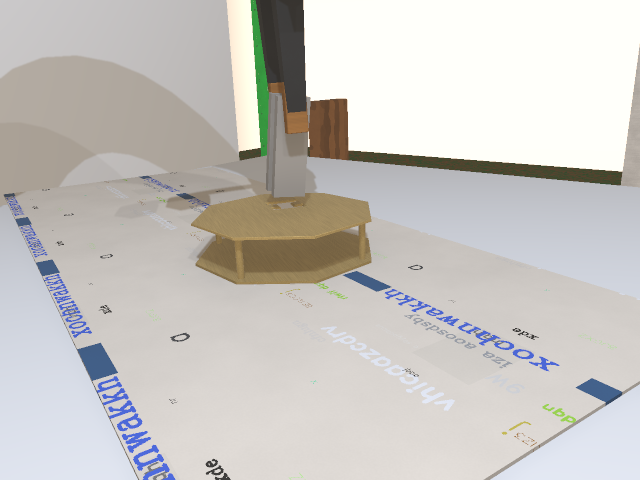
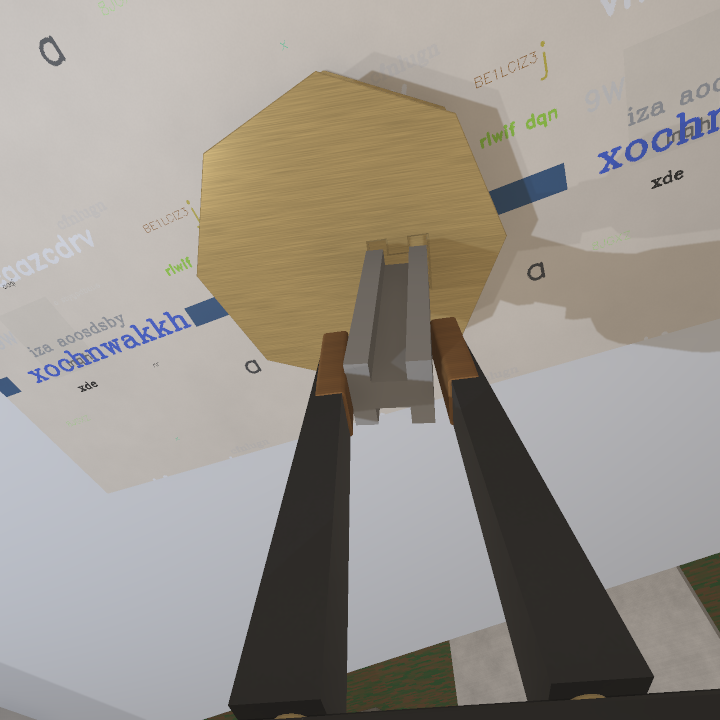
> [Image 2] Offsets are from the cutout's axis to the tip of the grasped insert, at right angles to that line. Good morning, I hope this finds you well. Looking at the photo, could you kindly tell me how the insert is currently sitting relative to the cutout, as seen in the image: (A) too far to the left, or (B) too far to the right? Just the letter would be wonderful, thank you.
A
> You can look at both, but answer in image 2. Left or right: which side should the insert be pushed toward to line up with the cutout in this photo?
right
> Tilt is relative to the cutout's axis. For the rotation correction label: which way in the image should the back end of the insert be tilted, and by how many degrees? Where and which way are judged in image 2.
Right, 5°
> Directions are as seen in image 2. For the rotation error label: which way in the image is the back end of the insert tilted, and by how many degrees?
Left, 5°
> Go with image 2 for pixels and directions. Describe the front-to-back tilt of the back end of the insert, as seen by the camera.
Leaning away from the camera
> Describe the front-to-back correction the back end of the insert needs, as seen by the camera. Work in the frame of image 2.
Leaning toward the camera
